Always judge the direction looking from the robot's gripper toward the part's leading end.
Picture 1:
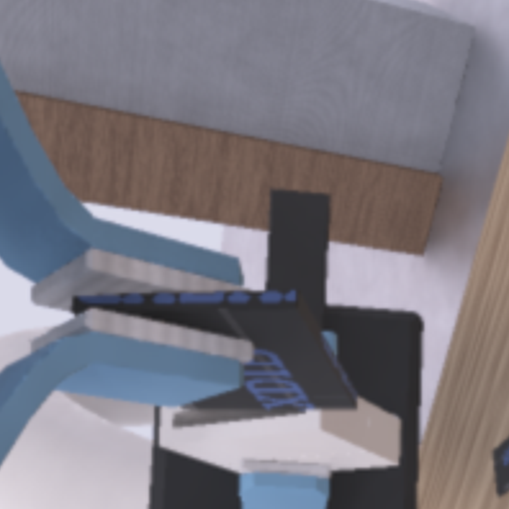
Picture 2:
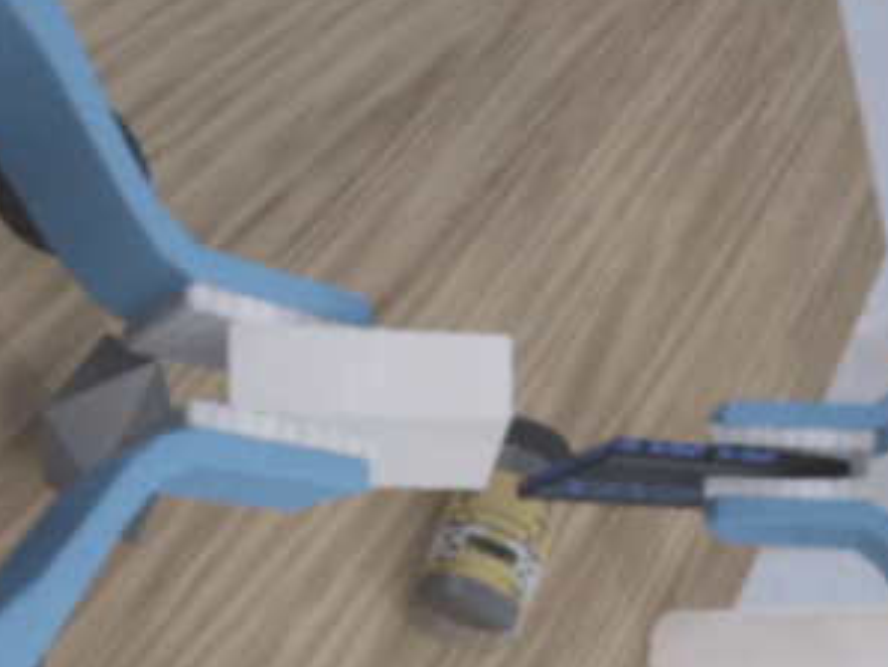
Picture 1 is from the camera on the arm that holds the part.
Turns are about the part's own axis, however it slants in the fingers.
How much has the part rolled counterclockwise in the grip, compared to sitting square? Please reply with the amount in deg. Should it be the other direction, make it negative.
-2

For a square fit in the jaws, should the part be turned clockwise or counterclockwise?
Counterclockwise
